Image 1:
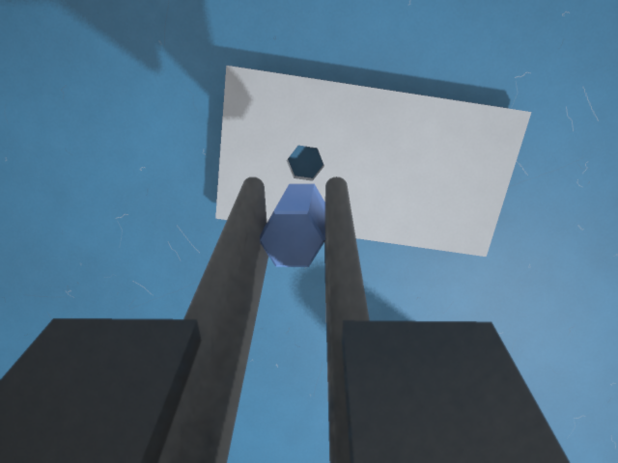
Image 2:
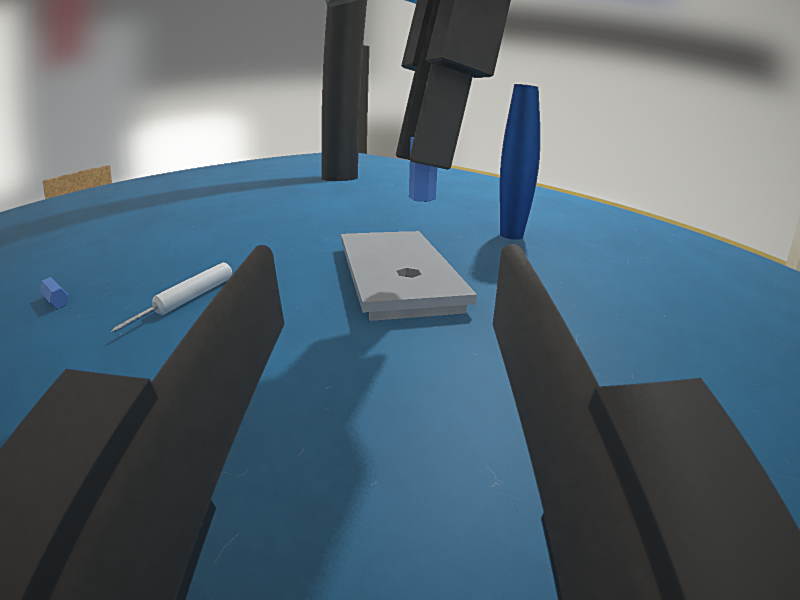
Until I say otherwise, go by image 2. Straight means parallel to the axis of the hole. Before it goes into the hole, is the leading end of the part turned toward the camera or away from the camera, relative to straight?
away

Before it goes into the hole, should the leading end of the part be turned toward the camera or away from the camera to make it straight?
toward

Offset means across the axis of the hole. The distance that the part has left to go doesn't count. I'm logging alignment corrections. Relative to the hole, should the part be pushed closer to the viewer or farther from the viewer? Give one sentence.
It should be pushed closer to the viewer.

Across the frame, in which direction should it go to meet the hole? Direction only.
left

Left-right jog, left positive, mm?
4.7 mm

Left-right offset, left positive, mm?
-4.7 mm
